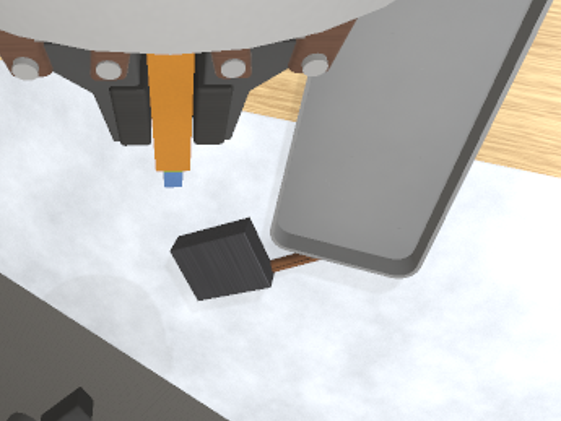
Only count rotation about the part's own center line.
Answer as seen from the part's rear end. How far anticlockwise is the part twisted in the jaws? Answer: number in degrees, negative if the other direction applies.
0.0
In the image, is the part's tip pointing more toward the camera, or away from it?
away
